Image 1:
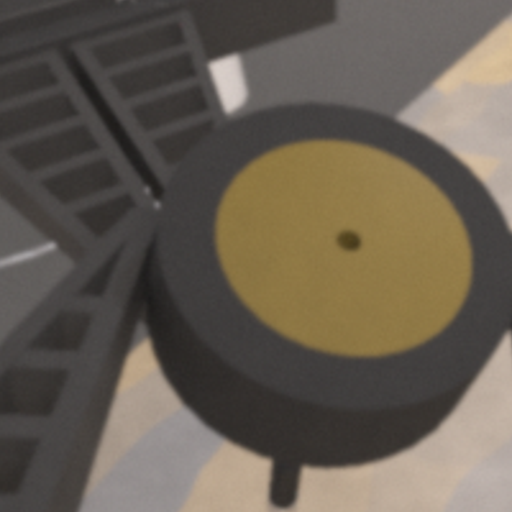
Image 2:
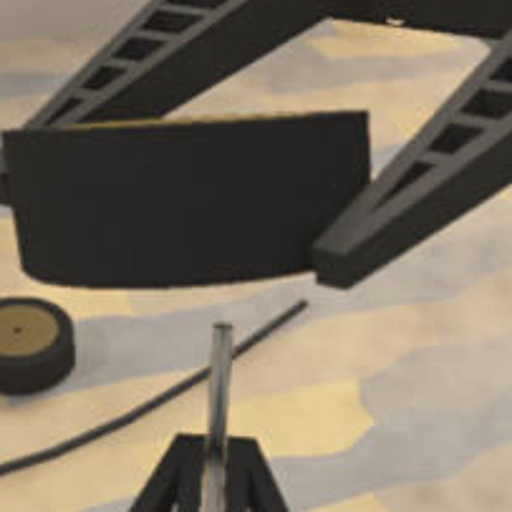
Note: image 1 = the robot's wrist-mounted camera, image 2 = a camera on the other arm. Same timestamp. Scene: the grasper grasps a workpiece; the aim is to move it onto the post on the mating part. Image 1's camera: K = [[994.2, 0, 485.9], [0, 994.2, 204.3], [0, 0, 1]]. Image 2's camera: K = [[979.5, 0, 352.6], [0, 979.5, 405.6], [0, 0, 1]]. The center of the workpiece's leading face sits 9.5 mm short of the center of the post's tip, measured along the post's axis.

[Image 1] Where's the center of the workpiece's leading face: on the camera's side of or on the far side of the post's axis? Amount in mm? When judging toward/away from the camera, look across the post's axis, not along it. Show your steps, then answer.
Image 1: leading end at (319, 312), post at (299, 360)
Image 2: leading end at (202, 257), post at (223, 324)
Let g be the gap along the axis, d the offset away from image 1's camera, and s the offset to the right in image 1
s ≈ 1.9 mm
In image 1 it looks 7.0 mm out along the axis: 0.42 g + 0.91 d - 0.01 s = 7.0
In image 2 it looks 8.9 mm out along the axis: 0.97 g - 0.19 d + 0.13 s = 8.9
Solving: g = 9.6 mm, d = 3.3 mm
Answer: 3.3 mm to the far side
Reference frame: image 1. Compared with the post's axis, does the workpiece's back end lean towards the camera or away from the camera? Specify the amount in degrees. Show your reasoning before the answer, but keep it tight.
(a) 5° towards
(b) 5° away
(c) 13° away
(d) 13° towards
If it were straight, the workpiece would be seen about 28° from end-on
It's seen about 33° from end-on
Its back end leans 33 - 28 = 5° away from the camera, so its leading end points towards the camera
Answer: b
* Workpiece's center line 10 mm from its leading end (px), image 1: (334, 275)
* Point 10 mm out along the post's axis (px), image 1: (303, 330)
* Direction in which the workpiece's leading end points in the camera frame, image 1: [-0.33, 0.59, 0.74]
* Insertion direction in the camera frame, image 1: [-0.20, 0.55, 0.81]
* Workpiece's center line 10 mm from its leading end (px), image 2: (195, 183)
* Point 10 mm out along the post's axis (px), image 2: (228, 254)
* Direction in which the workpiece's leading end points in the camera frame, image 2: [0.05, 0.95, 0.30]
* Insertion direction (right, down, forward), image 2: [-0.10, 0.95, 0.30]
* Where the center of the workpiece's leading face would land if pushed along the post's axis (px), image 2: (198, 325)
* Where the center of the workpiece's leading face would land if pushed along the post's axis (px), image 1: (315, 341)
